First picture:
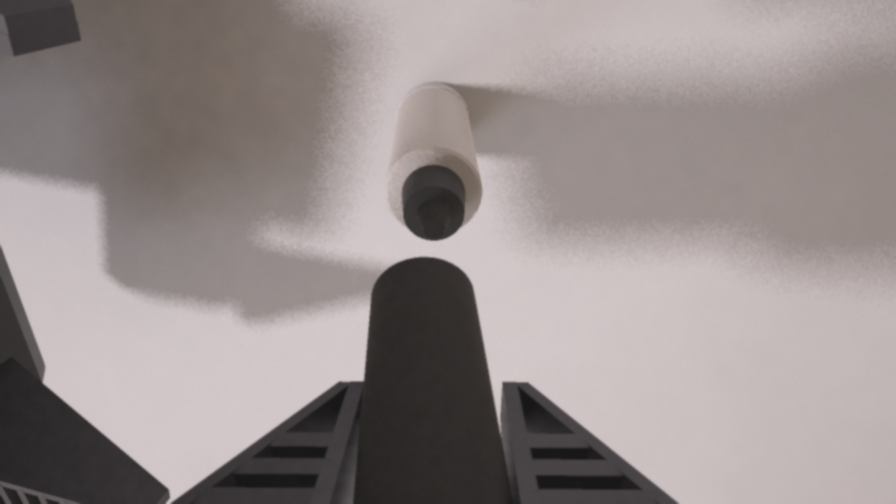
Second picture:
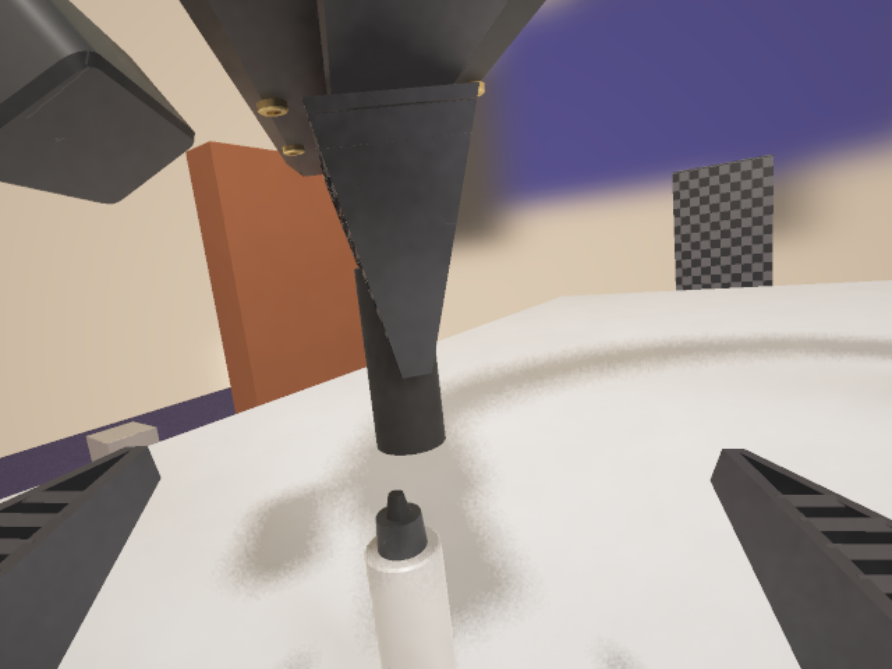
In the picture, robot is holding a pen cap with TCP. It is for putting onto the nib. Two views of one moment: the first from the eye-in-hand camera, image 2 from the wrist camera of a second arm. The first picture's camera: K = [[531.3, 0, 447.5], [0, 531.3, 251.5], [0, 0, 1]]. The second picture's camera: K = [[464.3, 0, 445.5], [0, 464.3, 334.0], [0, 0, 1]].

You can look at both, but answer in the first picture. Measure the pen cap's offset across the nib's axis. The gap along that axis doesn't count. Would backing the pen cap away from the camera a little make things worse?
Yes
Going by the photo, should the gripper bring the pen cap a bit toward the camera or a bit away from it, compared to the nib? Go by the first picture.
A bit toward the camera, 5.3 mm.
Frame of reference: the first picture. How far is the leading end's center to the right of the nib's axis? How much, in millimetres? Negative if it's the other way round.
-1.8
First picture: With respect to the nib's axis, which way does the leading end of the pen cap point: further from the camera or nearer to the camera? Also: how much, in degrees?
1 degree nearer
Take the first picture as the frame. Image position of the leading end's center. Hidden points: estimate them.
(423, 298)
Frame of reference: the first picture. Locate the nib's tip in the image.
(434, 229)
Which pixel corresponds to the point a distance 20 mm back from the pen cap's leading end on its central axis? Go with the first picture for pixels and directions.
(427, 396)
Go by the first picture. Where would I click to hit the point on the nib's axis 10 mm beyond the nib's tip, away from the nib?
(434, 260)
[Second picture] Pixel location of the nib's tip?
(395, 493)
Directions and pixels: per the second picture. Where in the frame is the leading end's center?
(411, 442)
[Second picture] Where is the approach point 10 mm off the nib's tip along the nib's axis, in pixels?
(390, 454)
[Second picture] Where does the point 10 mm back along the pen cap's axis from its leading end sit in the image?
(406, 401)
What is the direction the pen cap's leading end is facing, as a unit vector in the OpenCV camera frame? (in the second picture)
[0.11, 0.99, 0.12]
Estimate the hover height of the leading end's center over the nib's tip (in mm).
12.7
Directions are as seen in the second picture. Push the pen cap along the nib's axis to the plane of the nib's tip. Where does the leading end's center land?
(418, 492)
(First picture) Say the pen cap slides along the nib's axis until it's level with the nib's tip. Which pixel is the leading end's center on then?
(423, 255)
